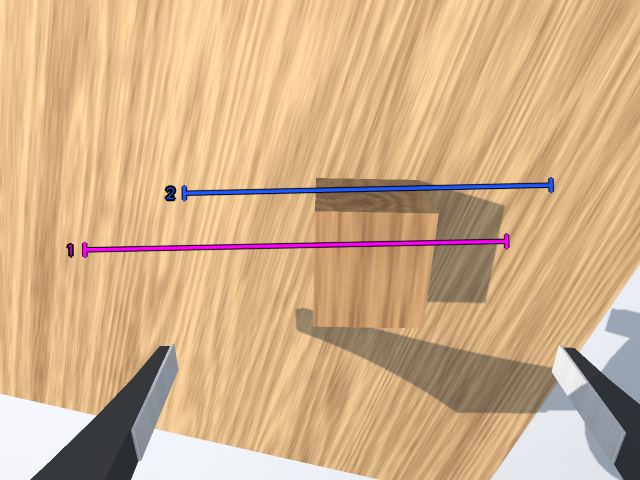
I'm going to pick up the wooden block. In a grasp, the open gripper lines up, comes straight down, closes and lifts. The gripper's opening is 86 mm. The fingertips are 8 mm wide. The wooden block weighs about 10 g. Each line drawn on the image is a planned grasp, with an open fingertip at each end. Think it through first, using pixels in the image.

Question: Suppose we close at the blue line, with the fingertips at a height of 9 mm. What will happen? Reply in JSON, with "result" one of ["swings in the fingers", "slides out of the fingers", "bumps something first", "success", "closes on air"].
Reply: Open fingertips: (184, 193) and (551, 185)
Way in: clear.
The fingers overlap it by 13 mm from their tips.
Width at the pads: 25 mm
Once gripped, the pads press on it head-on.
Weight: about 10 g
Center of mass: (367, 250), 14 mm horizontally from the middle of where it's gripped
The pads can hold that.
Answer: {"result": "success"}
